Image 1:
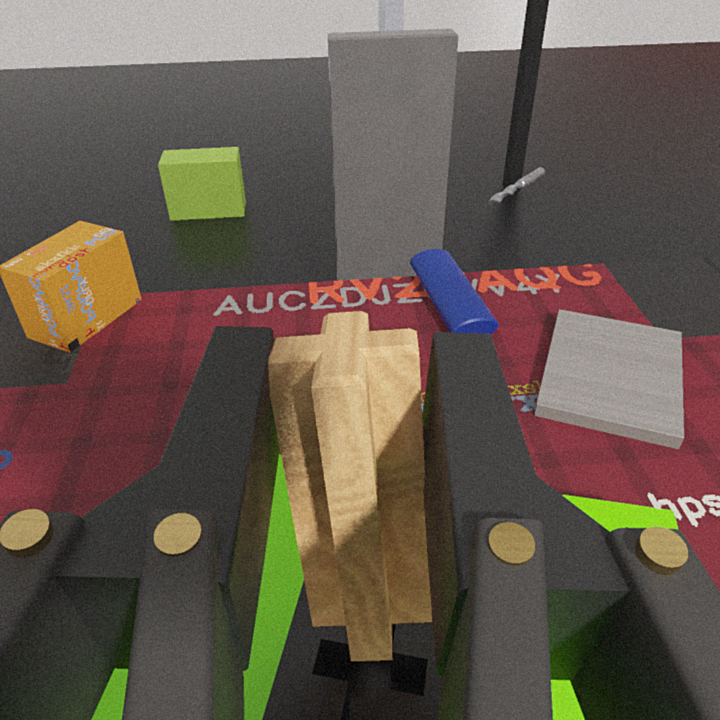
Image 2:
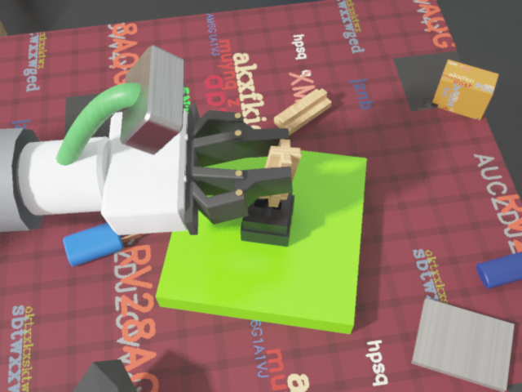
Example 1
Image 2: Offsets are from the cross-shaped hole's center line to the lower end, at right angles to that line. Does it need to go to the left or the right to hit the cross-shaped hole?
left

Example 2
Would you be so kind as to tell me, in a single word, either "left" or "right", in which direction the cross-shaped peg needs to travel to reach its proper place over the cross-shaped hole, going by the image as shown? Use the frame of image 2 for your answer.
left

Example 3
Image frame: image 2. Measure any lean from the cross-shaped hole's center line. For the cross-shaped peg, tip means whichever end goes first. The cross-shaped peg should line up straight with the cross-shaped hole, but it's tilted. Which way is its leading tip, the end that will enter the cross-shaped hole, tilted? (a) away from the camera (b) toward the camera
b

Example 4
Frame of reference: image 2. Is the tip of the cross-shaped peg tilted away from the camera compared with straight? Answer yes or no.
no

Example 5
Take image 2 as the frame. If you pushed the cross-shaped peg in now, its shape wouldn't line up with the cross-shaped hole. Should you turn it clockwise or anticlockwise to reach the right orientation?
Turn it clockwise.

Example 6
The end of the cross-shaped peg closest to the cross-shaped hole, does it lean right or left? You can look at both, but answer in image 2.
It leans left.

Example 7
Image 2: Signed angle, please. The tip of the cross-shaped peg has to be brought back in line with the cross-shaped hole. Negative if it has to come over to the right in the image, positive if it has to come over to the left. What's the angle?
-10°
